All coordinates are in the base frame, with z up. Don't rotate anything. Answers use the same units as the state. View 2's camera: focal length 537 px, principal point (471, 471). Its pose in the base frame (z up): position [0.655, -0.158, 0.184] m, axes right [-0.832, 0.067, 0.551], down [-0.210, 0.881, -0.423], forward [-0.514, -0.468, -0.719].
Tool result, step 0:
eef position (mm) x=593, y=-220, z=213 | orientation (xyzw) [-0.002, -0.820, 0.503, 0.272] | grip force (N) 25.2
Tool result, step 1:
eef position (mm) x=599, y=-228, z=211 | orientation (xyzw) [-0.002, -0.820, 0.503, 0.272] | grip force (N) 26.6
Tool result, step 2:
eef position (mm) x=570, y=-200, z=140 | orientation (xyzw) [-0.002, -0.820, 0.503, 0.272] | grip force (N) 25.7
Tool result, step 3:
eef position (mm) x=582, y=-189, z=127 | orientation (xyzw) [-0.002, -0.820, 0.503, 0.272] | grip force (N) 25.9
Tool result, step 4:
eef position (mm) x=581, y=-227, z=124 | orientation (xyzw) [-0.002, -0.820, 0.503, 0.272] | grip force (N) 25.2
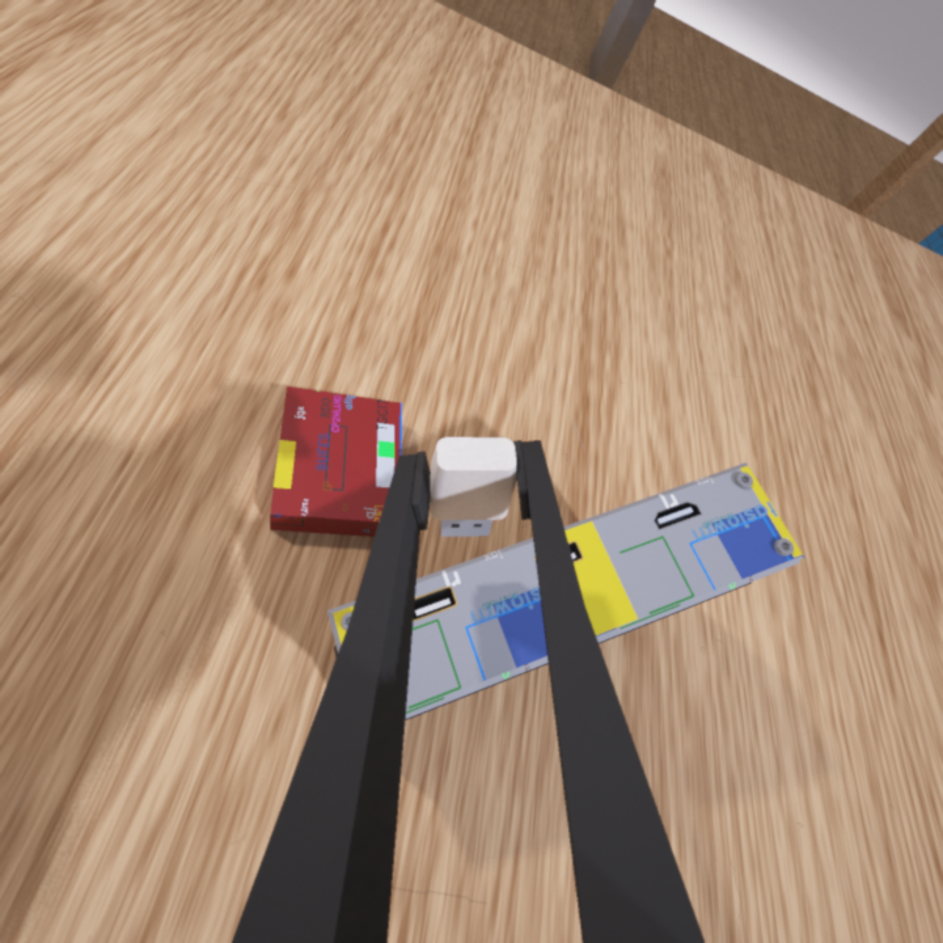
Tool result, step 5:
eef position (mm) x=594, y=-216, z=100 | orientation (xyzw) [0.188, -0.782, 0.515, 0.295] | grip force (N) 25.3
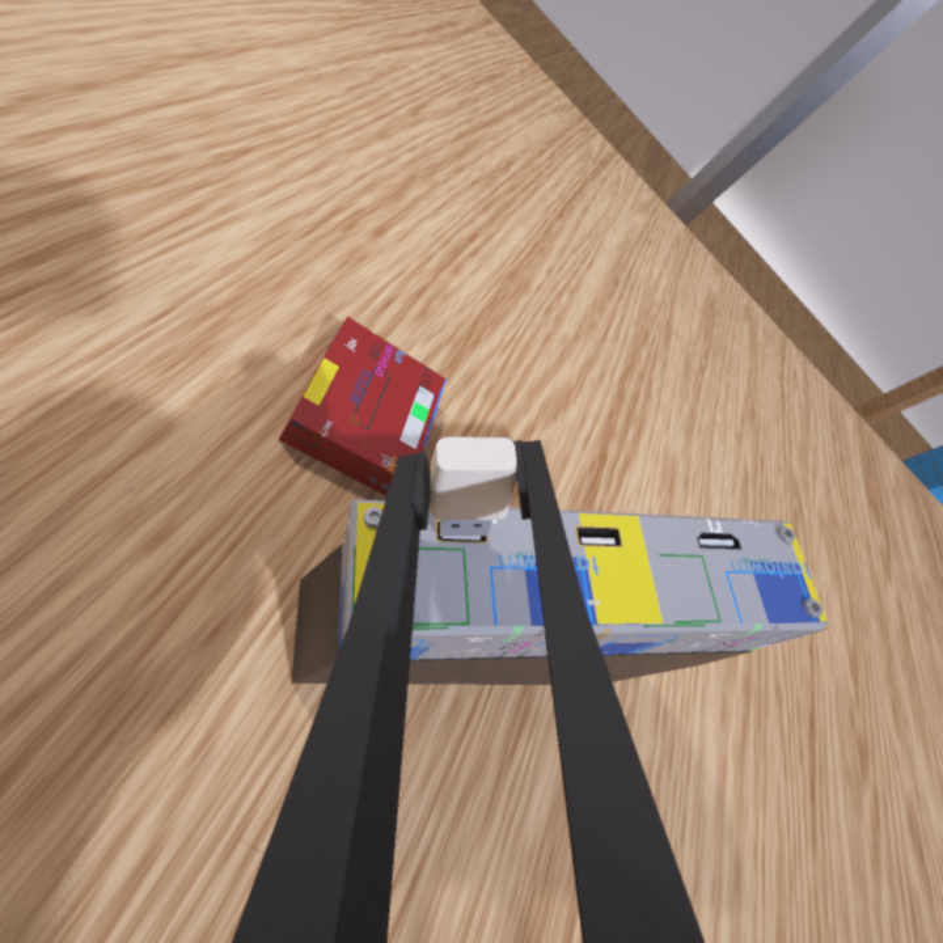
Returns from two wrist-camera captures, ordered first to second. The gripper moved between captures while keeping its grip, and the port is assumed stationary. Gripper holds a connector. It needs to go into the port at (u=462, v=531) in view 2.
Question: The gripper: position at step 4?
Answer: x=581, y=-227, z=124
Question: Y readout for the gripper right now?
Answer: -216
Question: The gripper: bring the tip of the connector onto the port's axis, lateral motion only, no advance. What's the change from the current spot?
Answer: x=0, y=0, z=0
